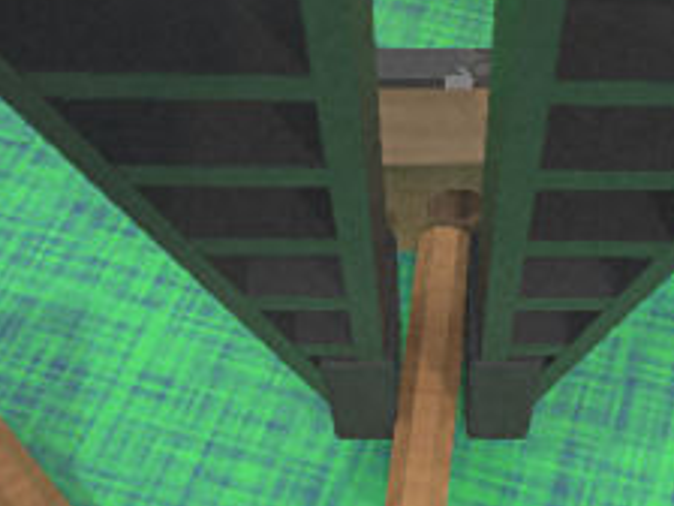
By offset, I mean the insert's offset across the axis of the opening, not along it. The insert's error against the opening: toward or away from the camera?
Away

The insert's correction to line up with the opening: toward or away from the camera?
Toward

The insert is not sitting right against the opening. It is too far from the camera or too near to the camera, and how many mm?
Too far from the camera, by 3.7 mm.

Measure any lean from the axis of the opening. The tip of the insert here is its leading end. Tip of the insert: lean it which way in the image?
Left

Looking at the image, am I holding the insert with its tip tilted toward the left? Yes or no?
No

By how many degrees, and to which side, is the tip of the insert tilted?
6° to the right

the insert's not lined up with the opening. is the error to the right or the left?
to the left

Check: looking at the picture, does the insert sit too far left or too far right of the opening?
Too far left

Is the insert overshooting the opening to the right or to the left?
left

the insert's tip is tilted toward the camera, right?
yes

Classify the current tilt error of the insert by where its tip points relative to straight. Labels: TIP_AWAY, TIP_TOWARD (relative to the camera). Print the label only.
TIP_TOWARD

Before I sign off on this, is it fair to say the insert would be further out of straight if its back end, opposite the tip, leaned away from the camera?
Yes
